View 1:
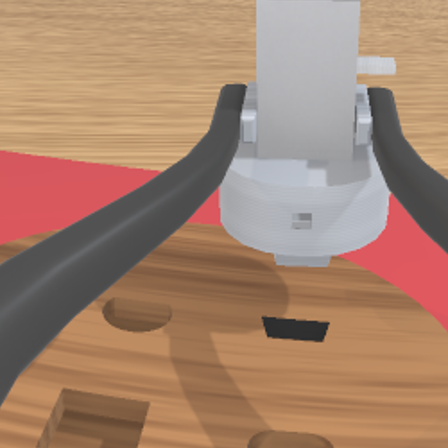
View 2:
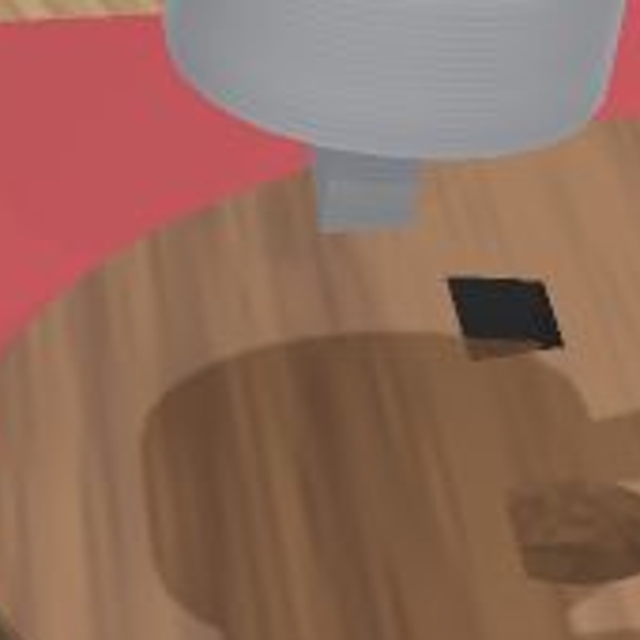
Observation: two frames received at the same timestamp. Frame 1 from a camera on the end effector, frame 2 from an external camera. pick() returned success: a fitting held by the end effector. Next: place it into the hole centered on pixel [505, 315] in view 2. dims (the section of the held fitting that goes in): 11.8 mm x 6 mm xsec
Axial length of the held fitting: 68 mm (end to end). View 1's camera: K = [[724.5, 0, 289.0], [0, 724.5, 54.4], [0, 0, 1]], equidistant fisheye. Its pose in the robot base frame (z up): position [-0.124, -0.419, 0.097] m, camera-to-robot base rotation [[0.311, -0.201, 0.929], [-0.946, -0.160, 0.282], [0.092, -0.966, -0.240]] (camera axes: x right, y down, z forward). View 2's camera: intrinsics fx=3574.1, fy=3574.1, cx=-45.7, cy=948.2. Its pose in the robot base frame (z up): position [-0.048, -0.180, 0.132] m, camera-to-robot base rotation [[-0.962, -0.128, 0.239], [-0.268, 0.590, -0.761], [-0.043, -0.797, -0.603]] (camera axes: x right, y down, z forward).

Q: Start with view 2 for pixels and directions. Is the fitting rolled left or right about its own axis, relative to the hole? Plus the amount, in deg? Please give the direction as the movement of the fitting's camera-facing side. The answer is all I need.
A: left, 1°
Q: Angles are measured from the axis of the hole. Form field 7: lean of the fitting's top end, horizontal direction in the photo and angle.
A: Right, 7°
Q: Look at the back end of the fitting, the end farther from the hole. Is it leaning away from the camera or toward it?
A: Toward it
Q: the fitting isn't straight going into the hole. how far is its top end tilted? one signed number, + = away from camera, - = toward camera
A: -3°
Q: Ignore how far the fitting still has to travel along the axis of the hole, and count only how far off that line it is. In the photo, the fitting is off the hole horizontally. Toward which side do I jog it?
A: The right side
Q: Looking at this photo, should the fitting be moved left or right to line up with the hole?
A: It should be moved right.
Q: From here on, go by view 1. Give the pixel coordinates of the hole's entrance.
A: (295, 329)
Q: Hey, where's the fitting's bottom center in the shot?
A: (302, 256)
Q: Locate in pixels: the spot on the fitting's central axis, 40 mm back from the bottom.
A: (307, 48)
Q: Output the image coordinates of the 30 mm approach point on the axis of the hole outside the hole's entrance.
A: (313, 174)
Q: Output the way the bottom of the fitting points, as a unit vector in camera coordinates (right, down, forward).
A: [-0.01, 0.94, 0.35]
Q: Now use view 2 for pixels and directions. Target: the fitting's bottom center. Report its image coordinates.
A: (358, 191)
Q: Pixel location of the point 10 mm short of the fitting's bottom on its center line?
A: (382, 49)
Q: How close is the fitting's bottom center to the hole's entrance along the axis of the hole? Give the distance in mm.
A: 9.3 mm
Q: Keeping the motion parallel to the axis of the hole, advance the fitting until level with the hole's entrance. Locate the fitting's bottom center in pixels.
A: (355, 321)
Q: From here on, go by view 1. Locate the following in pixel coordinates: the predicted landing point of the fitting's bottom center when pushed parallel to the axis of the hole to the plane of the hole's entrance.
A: (297, 299)
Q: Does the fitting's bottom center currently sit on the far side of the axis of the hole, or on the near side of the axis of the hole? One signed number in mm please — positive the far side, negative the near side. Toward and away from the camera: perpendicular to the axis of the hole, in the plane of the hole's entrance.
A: 9.9
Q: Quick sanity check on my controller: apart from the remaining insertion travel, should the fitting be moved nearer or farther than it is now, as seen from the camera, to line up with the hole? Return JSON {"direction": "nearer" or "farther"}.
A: {"direction": "nearer"}
